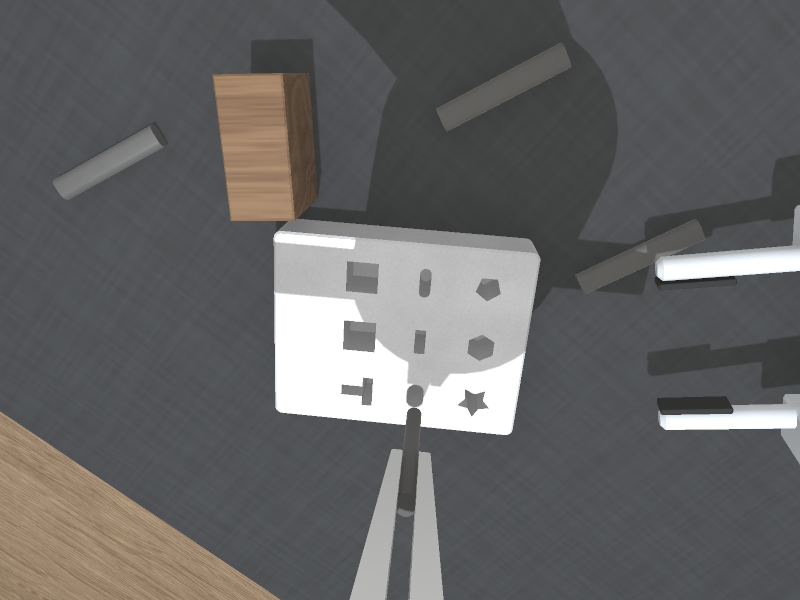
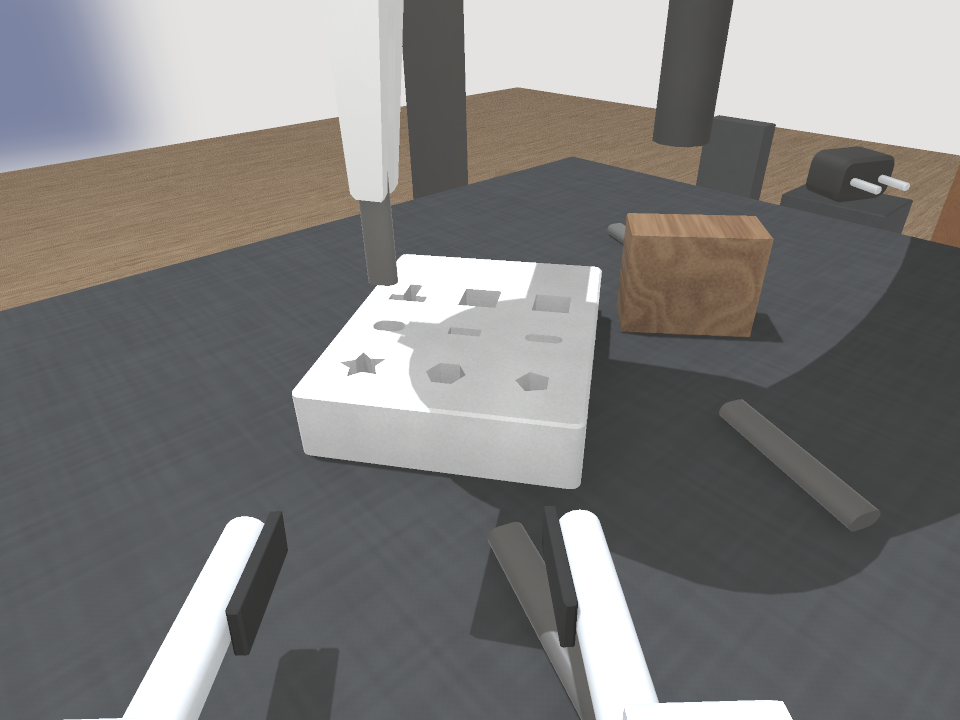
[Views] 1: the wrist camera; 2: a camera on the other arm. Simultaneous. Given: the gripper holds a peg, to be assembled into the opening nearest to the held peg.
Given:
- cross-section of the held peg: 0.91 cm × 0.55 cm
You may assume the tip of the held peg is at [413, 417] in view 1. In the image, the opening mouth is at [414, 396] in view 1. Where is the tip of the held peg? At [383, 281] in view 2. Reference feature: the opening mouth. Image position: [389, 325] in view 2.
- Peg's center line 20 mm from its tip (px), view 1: [411, 449]
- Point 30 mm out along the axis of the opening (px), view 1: [410, 439]
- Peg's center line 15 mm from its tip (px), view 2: [378, 234]
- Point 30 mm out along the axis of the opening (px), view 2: [379, 234]
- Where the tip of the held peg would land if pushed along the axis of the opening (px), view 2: [388, 325]
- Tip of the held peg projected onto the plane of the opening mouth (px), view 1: [415, 397]
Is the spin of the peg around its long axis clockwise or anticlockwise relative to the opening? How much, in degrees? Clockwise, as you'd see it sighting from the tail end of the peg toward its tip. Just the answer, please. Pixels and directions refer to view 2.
0 degrees
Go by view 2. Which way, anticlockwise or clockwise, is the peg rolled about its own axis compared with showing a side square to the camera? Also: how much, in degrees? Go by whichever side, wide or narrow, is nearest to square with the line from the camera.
22 degrees clockwise
